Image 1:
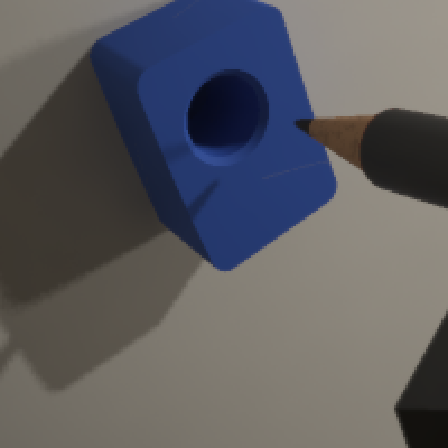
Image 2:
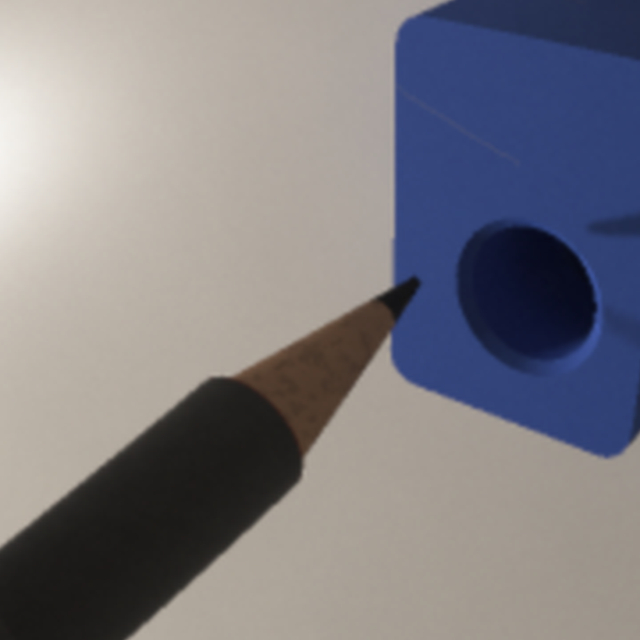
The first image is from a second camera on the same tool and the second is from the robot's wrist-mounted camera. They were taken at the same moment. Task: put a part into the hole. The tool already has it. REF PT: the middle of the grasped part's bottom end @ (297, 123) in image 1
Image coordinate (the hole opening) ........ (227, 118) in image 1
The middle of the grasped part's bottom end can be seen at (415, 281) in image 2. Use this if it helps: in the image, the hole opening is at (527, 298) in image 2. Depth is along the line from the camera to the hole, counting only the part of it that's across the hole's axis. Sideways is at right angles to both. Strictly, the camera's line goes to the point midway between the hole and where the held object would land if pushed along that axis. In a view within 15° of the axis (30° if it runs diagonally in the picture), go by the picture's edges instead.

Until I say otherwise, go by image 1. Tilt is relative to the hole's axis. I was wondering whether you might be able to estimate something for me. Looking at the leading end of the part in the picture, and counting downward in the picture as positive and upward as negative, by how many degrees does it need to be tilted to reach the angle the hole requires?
-6°
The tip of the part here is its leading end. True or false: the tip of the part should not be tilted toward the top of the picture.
False
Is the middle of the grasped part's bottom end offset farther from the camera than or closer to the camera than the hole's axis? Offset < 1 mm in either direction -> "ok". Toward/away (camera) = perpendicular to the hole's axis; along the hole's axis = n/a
Farther
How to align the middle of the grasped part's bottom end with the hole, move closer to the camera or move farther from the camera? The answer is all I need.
Closer
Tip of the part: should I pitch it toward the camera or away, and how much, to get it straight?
Toward, 7°
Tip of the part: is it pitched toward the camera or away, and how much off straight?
Away, 7°
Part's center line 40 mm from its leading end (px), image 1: (426, 157)
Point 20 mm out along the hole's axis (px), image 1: (282, 149)
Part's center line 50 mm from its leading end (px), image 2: (121, 545)
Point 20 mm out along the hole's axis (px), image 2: (439, 370)
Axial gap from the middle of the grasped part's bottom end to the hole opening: 9.8 mm
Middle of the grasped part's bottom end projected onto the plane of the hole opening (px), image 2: (459, 250)
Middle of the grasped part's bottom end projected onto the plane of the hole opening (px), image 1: (270, 109)
